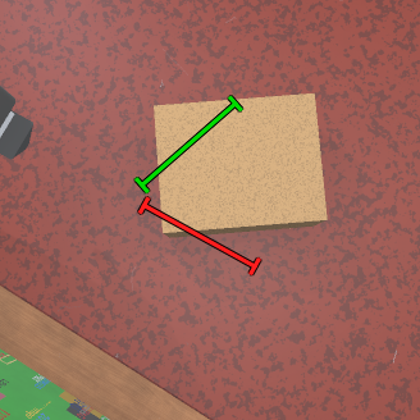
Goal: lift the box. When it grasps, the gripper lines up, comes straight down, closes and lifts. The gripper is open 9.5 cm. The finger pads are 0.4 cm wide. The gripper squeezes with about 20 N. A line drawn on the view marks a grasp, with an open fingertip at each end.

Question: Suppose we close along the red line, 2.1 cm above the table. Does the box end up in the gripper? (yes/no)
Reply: no
